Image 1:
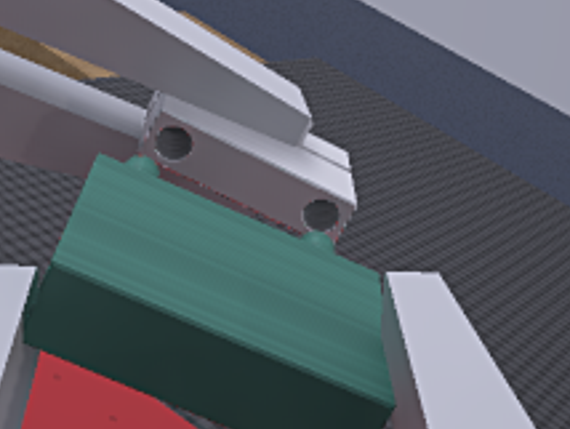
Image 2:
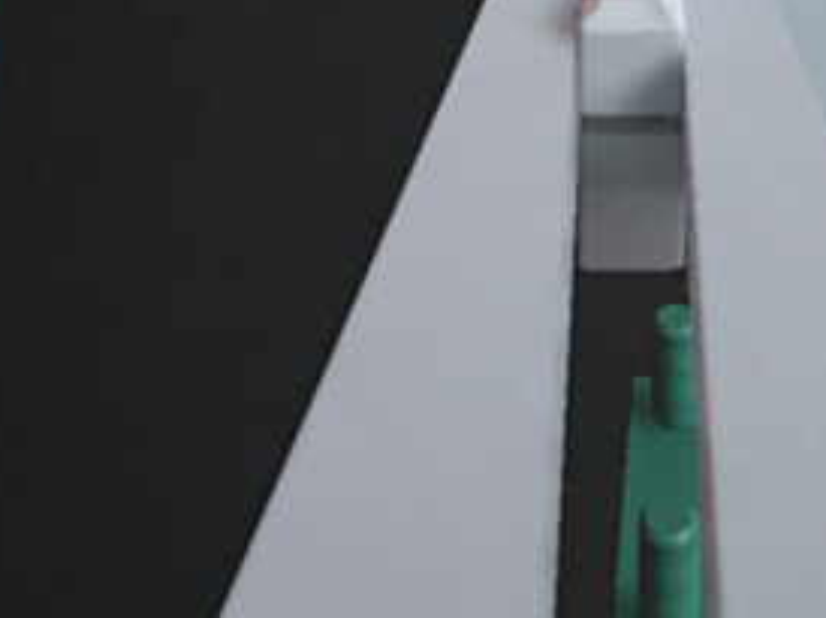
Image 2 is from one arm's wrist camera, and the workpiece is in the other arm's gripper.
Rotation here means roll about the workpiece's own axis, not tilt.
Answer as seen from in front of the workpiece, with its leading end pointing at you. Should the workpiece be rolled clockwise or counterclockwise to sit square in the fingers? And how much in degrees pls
22° clockwise
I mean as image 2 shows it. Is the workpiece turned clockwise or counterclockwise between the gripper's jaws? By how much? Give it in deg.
22° counterclockwise
